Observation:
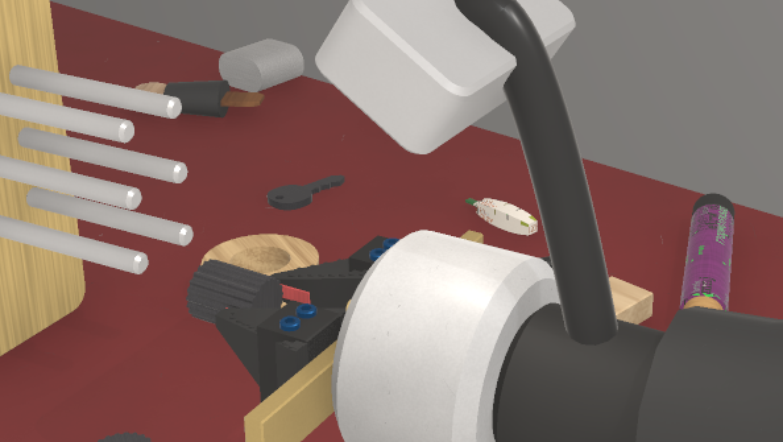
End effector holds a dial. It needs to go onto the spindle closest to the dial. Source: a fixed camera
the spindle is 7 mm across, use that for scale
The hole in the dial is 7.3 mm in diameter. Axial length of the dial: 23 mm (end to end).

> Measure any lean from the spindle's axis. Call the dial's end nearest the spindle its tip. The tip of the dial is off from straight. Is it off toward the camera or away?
toward
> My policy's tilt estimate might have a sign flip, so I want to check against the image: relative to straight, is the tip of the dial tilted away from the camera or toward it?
The tip is tilted toward the camera.
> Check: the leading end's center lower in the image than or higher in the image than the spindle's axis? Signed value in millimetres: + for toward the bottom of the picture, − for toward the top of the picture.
2.3
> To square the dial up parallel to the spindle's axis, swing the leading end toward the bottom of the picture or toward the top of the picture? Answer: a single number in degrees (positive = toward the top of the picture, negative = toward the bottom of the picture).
-2
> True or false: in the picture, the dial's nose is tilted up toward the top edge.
True
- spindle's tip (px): (143, 264)
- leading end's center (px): (204, 288)
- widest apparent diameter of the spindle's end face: 15 px
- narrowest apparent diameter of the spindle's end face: 9 px
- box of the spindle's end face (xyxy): [138, 257, 148, 271]
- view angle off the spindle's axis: 53°
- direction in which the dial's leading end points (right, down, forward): [-0.91, -0.23, 0.35]
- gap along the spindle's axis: 24.7 mm
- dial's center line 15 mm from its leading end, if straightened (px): (244, 299)
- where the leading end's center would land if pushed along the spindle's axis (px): (142, 271)
